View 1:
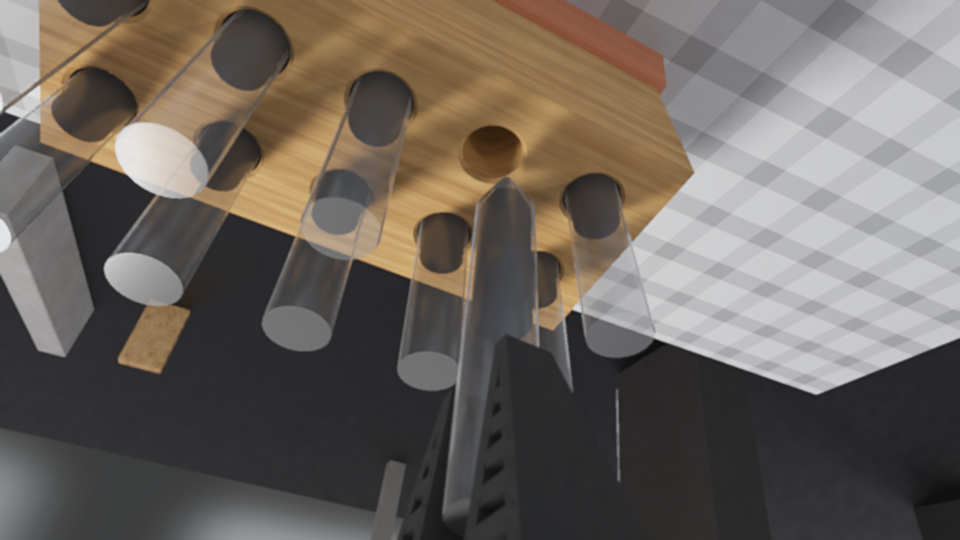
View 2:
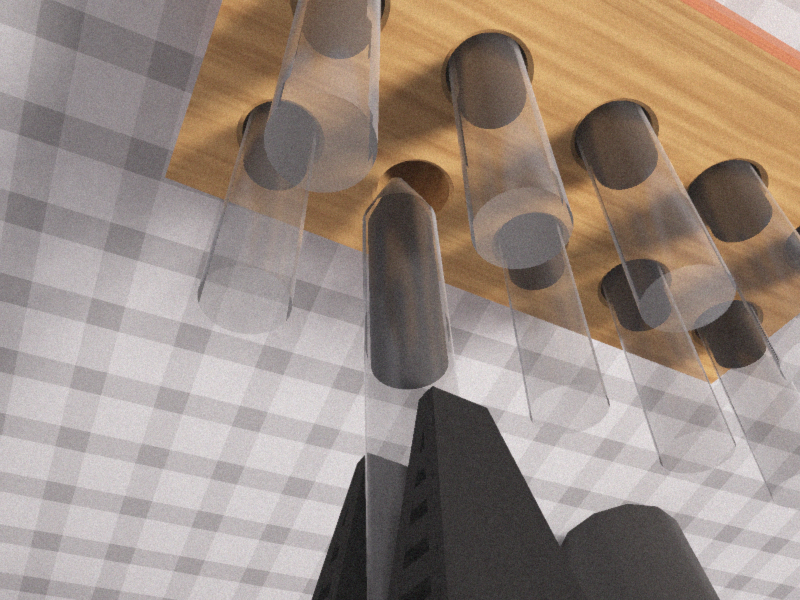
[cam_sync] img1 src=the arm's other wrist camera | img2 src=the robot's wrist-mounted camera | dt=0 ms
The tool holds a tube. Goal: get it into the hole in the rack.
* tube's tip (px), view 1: [506, 182]
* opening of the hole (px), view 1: [492, 154]
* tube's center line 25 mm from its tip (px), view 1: [504, 235]
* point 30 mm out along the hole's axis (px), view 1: [492, 218]
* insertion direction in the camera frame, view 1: [0.02, -0.67, 0.74]
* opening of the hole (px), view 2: [413, 194]
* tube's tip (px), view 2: [396, 184]
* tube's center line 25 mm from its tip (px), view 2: [401, 253]
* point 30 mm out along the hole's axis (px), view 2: [416, 274]
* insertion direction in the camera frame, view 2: [-0.01, -0.68, 0.73]
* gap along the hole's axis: 5.0 mm
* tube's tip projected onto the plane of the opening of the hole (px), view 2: [396, 172]
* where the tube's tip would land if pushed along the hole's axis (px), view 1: [506, 173]

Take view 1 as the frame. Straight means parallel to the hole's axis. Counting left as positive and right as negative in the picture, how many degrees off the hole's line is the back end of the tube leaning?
2°

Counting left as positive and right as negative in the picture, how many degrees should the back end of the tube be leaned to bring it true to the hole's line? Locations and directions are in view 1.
-2°

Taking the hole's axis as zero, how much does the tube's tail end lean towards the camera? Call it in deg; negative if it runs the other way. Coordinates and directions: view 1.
1

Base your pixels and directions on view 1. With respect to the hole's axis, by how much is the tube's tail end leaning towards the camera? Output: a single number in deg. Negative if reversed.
1

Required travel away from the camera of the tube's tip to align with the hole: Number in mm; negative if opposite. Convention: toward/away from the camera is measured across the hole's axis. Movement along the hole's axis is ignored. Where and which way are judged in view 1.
-6.3

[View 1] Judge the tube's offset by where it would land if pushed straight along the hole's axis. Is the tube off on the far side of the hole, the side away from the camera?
Yes

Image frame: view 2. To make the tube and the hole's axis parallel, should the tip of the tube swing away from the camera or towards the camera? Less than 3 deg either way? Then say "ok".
ok
